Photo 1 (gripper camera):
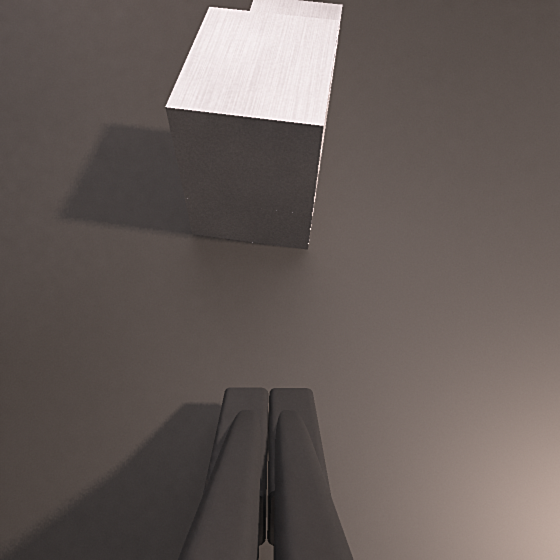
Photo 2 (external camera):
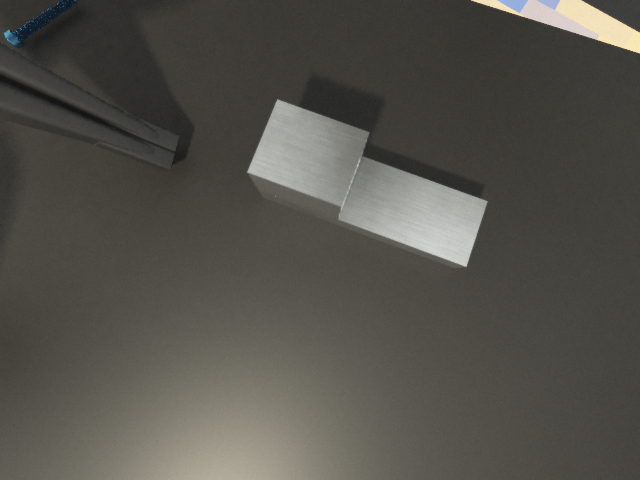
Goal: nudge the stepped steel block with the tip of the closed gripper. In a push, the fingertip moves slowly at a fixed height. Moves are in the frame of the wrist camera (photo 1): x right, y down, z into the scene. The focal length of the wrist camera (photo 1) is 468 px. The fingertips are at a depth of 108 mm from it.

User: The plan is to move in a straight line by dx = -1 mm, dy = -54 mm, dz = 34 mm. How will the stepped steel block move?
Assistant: It slides along with almost no turn.

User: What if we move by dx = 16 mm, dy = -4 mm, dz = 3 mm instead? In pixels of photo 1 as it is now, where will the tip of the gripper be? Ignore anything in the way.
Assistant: (334, 386)

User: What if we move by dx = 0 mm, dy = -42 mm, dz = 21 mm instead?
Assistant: (270, 235)

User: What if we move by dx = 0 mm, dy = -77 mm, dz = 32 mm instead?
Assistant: (271, 119)

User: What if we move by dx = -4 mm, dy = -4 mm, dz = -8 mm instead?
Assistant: (247, 401)

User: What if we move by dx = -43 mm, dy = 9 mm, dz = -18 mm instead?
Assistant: (39, 479)

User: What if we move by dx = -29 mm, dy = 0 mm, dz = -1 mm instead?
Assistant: (139, 409)
